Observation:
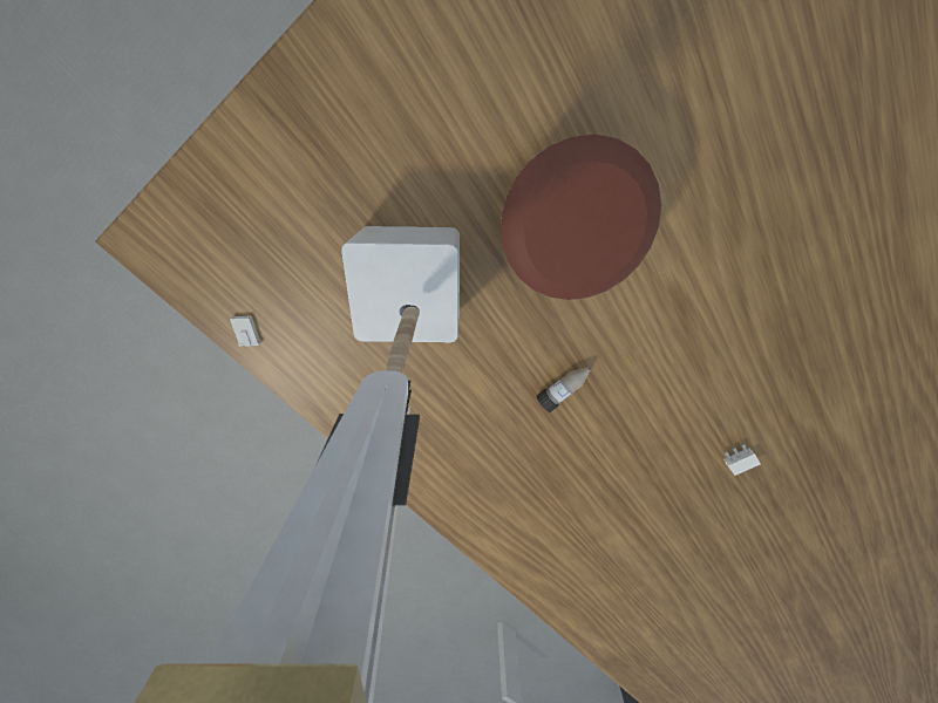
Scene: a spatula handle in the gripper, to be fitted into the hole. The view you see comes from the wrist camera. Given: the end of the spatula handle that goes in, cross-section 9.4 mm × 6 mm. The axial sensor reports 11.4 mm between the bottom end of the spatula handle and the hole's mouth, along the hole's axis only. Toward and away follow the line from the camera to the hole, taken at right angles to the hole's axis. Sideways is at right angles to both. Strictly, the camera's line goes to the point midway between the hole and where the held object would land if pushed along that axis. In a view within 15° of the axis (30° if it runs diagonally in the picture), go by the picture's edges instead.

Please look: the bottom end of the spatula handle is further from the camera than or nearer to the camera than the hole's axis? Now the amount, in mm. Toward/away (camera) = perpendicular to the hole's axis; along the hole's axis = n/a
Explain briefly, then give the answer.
Leading end at x=412, y=309, hole at x=409, y=312
Gap along the axis ≈ 11.4 mm
Pushed straight in, it lands at x=414, y=302
Its miss has a component of 10.6 px nearer to the camera
Scale that way ≈ 1.43 px/mm
Offset = 10.6 / 1.43 = 7.4 mm
=> Nearer, 7.4 mm
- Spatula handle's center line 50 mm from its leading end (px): x=400, y=349
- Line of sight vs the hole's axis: 25°
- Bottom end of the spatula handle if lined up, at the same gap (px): x=407, y=319
